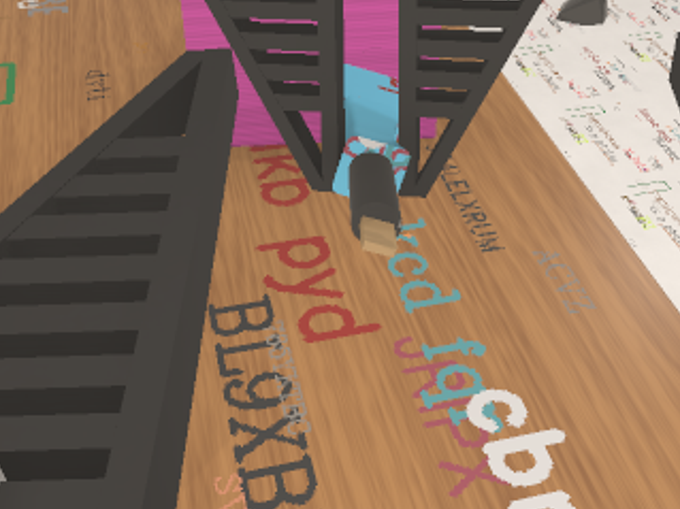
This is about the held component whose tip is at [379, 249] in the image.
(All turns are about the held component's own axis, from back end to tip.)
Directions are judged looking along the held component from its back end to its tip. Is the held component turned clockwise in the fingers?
no
